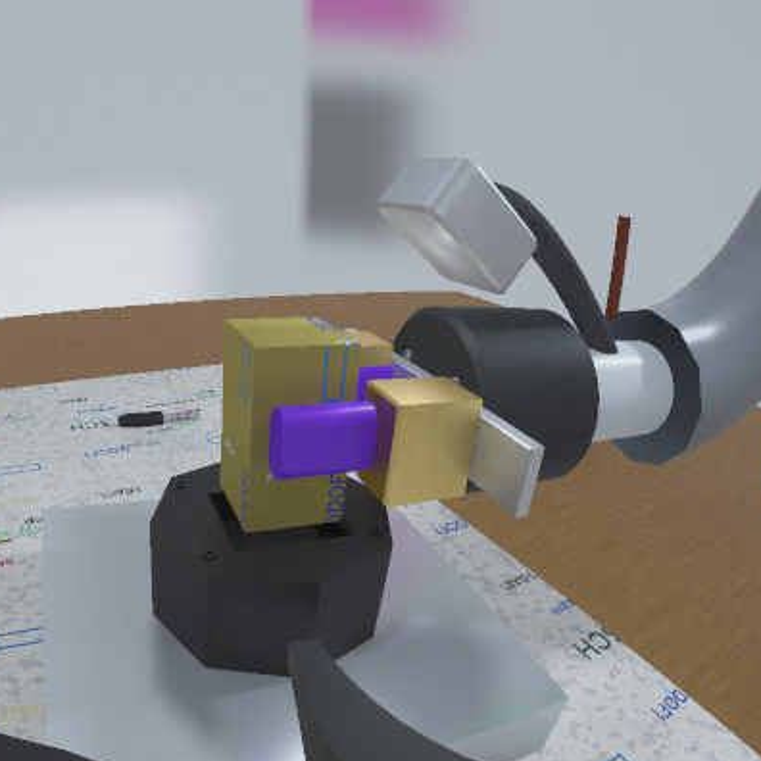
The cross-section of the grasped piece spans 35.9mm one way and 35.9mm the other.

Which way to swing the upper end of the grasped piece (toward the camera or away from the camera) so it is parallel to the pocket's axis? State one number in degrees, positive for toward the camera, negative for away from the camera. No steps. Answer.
0
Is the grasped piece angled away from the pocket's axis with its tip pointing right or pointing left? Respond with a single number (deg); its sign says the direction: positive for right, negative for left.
0
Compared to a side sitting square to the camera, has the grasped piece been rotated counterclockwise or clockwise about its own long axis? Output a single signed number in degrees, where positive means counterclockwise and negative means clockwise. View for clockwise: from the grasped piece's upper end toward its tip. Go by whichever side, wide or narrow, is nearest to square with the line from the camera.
21
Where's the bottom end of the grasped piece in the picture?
(278, 502)
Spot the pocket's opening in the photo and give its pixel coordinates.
(276, 509)
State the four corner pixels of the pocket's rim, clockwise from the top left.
(209, 488), (308, 478), (349, 532), (238, 547)
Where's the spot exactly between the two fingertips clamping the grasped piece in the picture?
(252, 415)
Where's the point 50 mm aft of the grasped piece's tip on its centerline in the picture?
(287, 375)
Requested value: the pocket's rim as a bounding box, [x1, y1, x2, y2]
[209, 478, 349, 547]
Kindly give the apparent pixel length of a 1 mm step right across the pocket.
2.6
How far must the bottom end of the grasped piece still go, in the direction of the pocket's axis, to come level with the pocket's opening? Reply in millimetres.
3.2 mm
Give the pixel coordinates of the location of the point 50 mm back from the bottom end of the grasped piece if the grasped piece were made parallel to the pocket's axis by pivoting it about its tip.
(287, 375)
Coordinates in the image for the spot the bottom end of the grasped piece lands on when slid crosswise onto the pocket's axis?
(277, 502)
